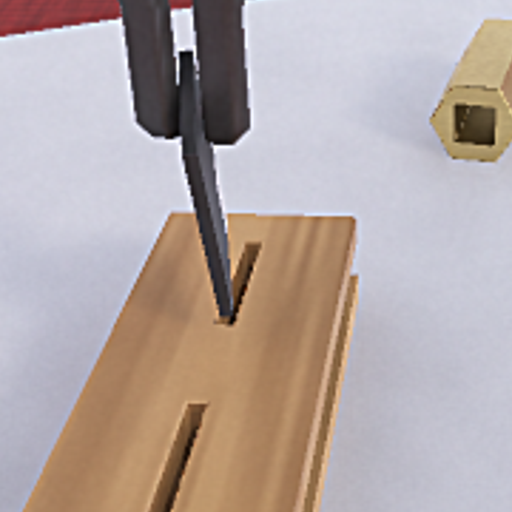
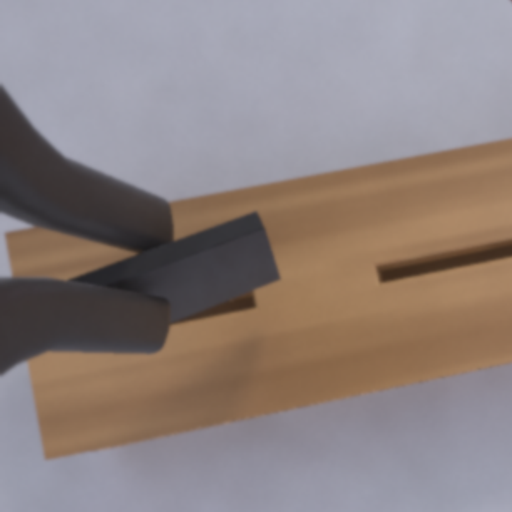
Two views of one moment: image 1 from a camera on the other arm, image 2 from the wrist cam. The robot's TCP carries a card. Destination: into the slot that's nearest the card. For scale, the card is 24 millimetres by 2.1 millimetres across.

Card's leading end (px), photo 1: (223, 263)
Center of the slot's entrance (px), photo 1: (239, 280)
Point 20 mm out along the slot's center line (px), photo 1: (227, 175)
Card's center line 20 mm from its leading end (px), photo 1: (202, 166)
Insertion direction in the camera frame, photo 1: [0.03, 0.80, 0.60]
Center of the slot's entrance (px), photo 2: (172, 315)
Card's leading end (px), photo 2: (197, 304)
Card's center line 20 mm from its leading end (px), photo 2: (169, 281)
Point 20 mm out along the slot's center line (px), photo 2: (105, 301)
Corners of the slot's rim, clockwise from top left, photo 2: (88, 322), (252, 290), (255, 308), (91, 340)
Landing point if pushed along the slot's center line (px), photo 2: (217, 310)
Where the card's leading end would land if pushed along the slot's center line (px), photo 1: (228, 302)
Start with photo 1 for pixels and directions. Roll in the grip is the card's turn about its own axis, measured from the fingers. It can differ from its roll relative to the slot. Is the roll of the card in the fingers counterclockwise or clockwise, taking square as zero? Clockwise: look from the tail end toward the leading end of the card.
Counterclockwise
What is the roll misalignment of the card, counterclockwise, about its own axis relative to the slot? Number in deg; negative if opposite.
13.2
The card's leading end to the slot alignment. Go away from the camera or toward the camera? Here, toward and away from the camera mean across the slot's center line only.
Away
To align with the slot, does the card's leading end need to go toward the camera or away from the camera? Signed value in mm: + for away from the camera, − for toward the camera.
6
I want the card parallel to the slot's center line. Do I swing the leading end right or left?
Left
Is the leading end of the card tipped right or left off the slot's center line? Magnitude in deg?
Right, 3.6°
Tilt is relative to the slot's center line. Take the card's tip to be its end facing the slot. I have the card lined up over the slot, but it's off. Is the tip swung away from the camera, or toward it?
Away from the camera.
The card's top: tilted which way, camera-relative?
Toward the camera.
